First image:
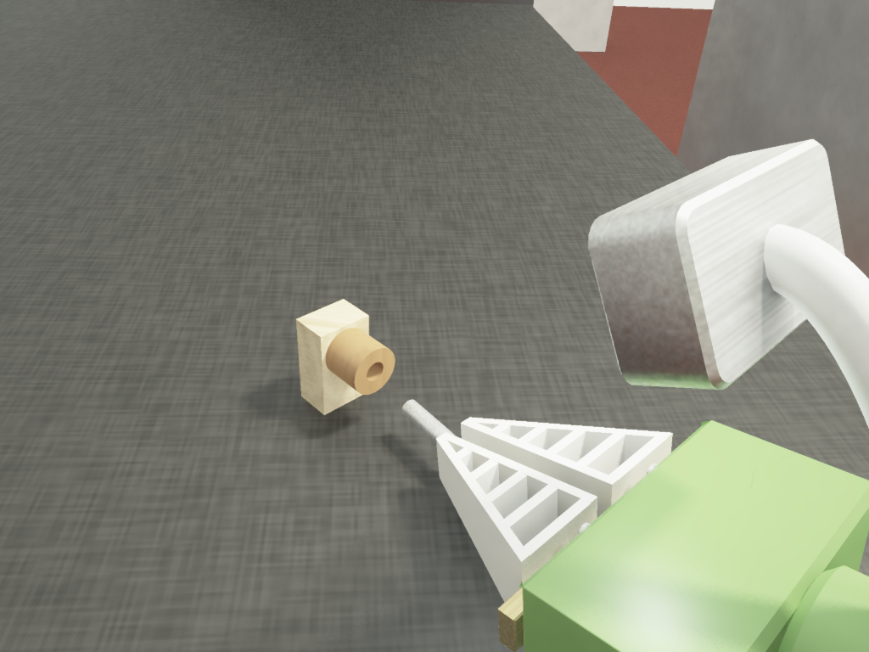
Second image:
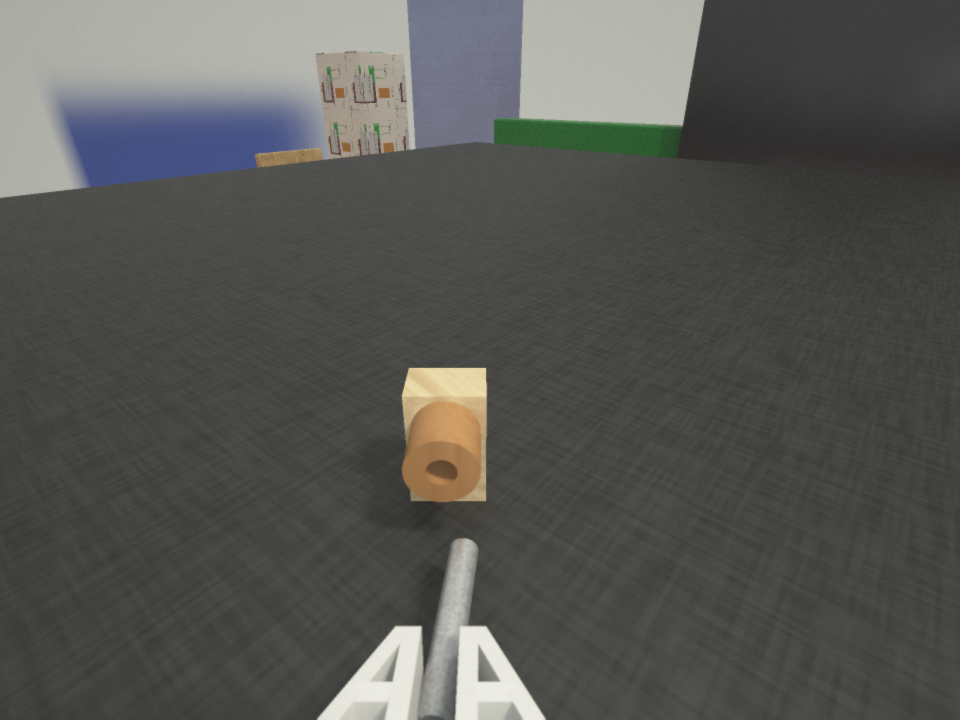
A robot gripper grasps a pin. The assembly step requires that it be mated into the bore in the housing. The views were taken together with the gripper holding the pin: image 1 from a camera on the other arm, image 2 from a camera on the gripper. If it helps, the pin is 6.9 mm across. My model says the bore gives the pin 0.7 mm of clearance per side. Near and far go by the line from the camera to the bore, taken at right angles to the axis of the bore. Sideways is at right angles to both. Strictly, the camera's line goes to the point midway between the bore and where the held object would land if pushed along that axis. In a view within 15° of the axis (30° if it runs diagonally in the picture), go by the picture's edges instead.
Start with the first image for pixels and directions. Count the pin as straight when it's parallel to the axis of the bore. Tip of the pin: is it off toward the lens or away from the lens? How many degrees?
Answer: Away from the lens, 5°
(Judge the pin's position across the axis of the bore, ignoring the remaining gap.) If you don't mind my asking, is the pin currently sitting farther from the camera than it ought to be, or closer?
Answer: farther
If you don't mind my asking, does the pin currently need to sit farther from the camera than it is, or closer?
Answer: closer
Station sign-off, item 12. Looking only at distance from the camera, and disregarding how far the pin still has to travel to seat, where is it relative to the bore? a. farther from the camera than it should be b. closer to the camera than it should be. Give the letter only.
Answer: a
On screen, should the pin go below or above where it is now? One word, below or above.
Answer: above
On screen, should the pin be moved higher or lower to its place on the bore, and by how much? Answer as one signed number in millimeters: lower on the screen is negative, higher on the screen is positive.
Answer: +3 mm
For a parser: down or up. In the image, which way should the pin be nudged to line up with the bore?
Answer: up
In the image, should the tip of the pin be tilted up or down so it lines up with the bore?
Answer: down
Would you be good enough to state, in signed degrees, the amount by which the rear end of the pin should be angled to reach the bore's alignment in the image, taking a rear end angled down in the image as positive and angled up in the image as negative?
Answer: -4°
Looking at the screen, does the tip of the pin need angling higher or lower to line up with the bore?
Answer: Lower
